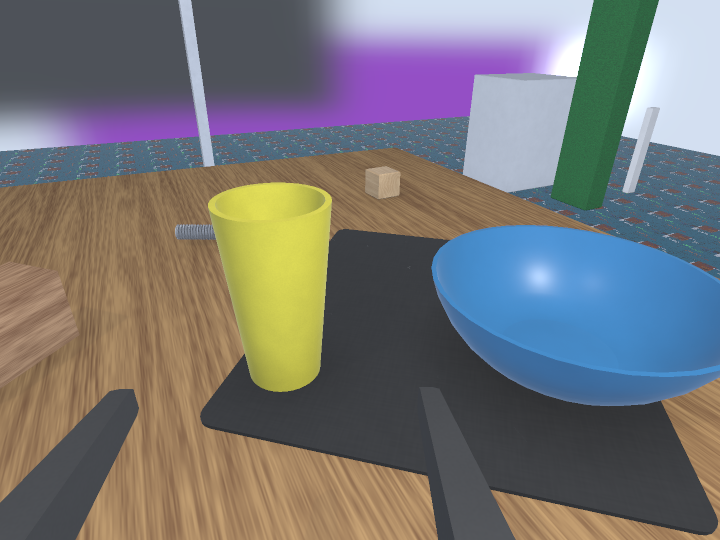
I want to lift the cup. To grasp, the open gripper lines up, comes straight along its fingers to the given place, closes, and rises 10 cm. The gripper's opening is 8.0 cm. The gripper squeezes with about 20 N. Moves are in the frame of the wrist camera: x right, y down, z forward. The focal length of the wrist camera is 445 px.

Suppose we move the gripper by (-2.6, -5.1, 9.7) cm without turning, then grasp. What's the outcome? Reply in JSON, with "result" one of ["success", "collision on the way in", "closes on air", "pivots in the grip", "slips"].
{"result": "slips"}

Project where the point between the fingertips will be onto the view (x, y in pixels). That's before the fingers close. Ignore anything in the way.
(262, 240)

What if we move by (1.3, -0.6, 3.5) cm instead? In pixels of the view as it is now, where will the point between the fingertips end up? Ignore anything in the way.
(331, 353)

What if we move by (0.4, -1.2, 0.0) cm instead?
(292, 354)

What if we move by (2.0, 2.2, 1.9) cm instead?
(350, 449)
